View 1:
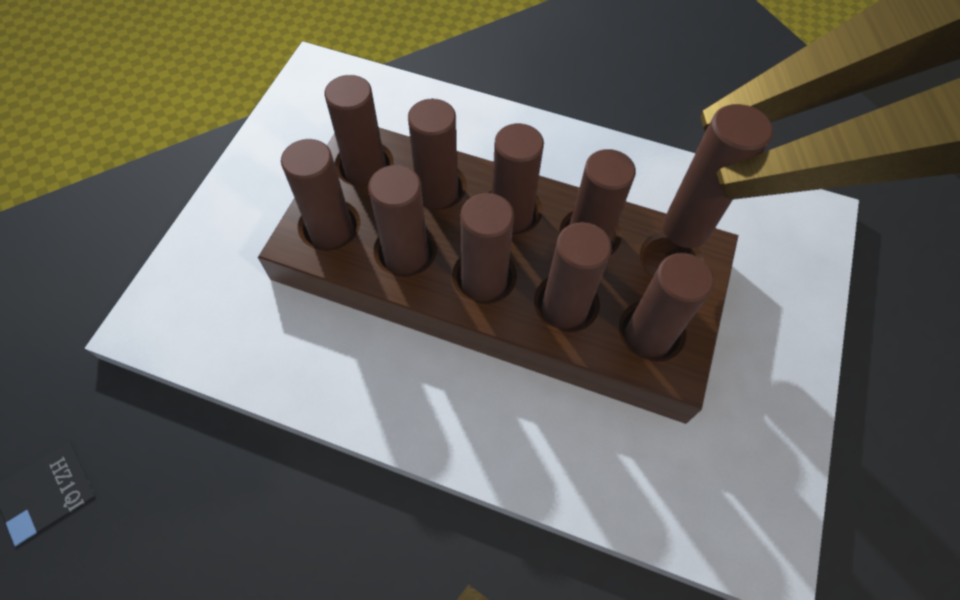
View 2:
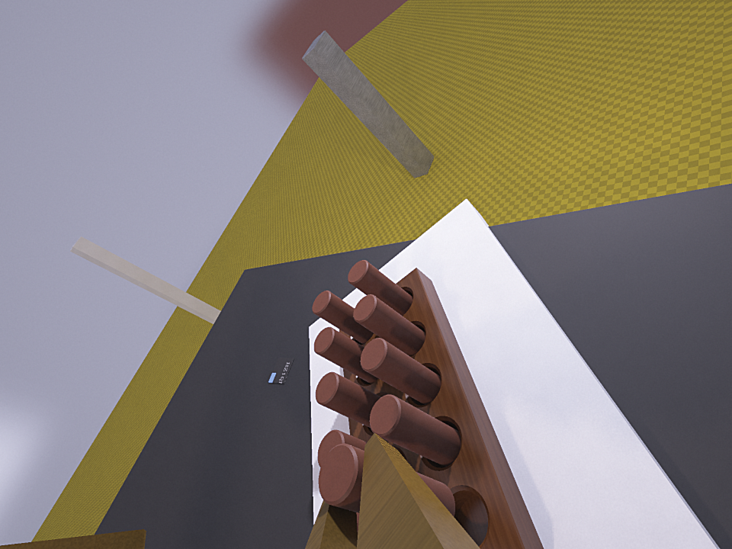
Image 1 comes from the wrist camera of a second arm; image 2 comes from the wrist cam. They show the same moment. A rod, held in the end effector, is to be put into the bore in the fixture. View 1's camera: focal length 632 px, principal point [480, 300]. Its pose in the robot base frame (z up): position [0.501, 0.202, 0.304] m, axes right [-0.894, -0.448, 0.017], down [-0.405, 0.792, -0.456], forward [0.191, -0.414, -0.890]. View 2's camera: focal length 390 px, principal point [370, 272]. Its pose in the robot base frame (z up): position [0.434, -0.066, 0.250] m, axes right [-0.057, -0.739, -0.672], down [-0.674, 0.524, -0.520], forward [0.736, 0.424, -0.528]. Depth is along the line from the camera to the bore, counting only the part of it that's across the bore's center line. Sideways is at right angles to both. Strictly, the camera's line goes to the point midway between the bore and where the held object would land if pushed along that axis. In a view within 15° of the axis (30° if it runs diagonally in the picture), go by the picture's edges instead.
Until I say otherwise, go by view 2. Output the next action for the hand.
It's lined up and straight, so slide it straight in.
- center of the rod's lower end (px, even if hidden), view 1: [686, 228]
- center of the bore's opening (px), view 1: [671, 258]
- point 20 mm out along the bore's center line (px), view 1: [685, 232]
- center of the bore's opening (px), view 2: [462, 518]
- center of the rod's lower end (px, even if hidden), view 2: [436, 507]
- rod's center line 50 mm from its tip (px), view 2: [355, 479]
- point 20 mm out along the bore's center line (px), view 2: [436, 510]
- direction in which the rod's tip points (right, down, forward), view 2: [0.67, 0.52, 0.53]
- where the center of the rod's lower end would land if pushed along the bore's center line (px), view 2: [463, 516]
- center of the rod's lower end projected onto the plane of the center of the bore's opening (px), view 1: [671, 255]
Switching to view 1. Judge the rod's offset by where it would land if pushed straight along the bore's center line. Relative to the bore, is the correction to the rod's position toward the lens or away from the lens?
Toward the lens
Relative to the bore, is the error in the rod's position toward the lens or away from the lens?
Away from the lens
